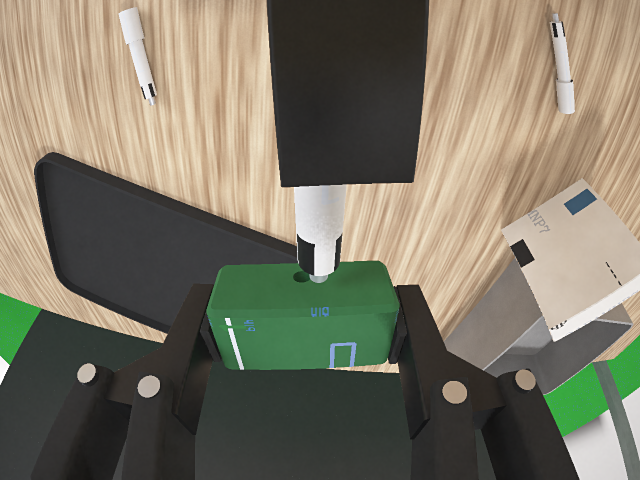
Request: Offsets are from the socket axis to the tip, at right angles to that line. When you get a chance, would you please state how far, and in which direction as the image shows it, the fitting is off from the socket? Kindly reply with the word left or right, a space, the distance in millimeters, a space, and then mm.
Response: right 3.3 mm
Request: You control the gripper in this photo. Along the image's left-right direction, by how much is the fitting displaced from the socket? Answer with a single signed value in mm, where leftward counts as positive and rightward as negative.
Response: -3.3 mm
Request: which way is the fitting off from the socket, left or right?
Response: right
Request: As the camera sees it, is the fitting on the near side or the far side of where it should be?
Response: the near side
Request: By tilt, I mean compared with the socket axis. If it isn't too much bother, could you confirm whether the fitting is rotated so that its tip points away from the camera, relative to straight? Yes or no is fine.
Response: Yes
